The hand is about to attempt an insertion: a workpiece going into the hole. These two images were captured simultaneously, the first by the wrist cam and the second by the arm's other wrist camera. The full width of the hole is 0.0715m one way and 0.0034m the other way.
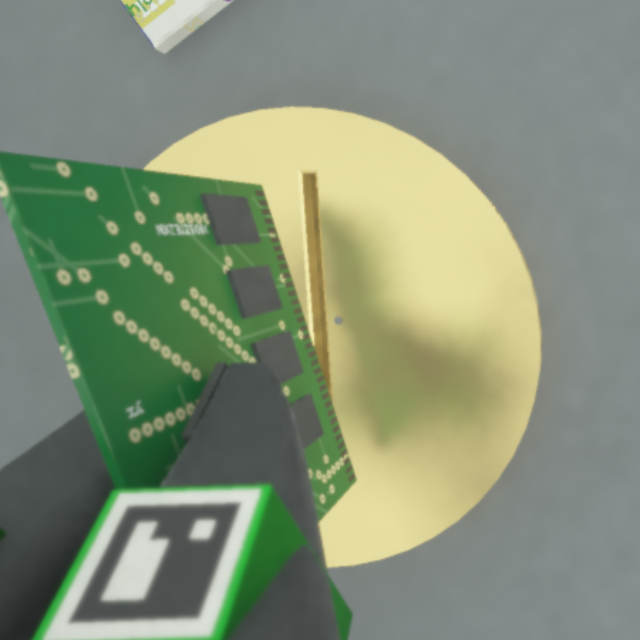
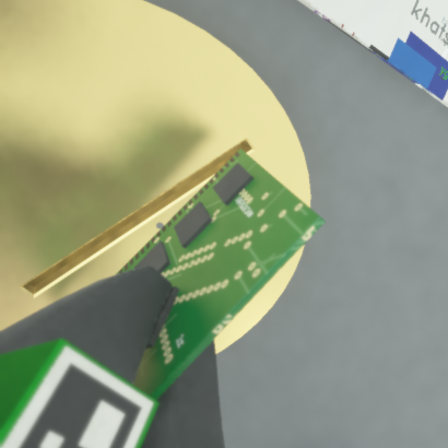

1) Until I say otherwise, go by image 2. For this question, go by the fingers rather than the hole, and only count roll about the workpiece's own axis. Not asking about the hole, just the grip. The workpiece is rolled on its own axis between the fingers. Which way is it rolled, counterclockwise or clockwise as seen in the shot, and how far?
Counterclockwise, 13°
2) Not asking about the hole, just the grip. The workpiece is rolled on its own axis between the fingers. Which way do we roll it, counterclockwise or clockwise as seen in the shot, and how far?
Clockwise, 13°
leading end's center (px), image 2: (152, 240)
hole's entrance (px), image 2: (147, 212)
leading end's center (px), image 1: (308, 339)
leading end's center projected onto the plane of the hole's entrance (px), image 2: (144, 226)
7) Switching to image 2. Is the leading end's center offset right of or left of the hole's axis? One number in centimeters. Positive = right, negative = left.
-0.3
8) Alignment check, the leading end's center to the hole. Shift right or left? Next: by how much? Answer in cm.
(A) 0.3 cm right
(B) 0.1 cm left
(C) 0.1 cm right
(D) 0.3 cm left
A
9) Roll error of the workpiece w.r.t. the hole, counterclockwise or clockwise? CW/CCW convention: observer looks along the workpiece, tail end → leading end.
counterclockwise
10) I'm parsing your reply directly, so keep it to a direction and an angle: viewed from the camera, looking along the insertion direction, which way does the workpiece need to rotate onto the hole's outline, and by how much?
clockwise 12°
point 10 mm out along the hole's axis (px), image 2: (154, 223)
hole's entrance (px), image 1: (318, 320)
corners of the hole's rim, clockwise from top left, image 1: (300, 172), (314, 172), (334, 461), (321, 461)
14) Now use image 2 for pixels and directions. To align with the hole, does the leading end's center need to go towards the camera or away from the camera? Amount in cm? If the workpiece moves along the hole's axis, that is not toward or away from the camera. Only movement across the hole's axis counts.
0.3 cm towards
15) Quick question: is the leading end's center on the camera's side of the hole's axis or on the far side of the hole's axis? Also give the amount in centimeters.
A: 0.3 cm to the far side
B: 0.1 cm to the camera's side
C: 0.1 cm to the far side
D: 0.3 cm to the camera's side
A
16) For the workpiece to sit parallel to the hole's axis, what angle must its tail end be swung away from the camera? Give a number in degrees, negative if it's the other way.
2
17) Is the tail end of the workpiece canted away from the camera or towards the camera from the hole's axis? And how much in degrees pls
2° towards
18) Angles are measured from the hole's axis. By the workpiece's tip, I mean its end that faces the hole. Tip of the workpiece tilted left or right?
Right
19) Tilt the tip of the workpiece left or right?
Left
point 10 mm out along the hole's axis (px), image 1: (301, 324)
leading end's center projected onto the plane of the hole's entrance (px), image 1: (329, 333)
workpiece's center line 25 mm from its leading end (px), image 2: (163, 278)
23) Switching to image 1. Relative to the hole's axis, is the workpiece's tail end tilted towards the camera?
no
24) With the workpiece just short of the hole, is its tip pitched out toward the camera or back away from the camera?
Out toward the camera
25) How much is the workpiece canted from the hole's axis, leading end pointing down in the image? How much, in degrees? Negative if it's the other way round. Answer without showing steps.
-3
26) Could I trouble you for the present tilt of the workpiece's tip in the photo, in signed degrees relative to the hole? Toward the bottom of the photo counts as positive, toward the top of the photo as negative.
-3°
